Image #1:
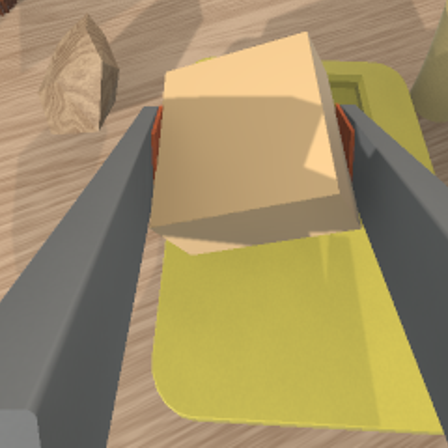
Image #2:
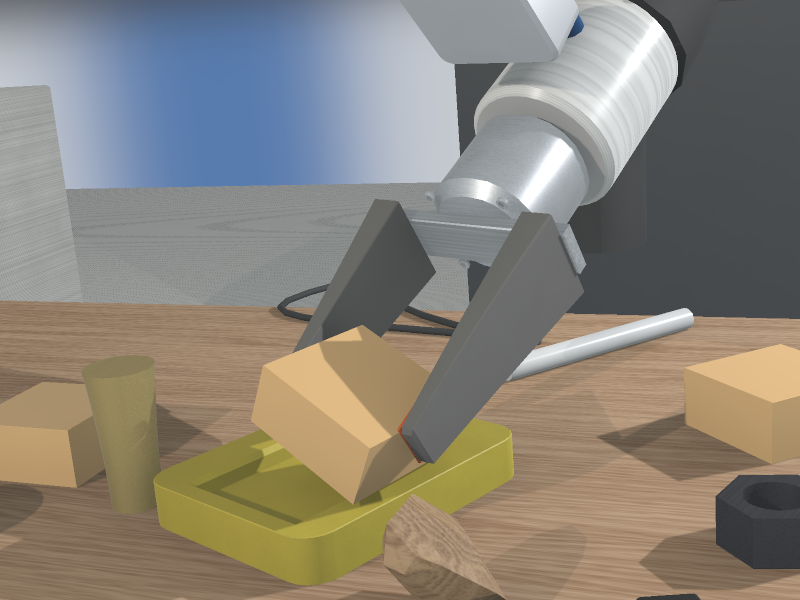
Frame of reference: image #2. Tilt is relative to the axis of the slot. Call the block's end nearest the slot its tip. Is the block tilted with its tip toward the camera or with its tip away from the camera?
It's tilted 19° with its tip away from the camera.
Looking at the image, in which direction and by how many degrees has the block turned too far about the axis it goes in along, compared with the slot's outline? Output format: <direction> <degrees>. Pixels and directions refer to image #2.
counterclockwise 3
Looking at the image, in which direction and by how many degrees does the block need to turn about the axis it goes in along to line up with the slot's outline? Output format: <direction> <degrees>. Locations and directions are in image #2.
clockwise 3
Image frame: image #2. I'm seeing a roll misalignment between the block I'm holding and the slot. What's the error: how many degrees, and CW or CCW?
3° CCW
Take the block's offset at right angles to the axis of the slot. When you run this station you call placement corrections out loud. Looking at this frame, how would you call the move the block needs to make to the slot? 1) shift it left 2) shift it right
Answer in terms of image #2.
1
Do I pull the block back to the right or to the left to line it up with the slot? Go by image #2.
left
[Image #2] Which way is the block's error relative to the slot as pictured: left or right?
Right
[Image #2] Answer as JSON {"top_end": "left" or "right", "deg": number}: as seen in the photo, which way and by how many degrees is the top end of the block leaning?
{"top_end": "right", "deg": 16}
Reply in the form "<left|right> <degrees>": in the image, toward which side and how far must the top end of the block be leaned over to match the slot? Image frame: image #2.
left 16
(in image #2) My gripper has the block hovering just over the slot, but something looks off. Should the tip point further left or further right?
Further right.
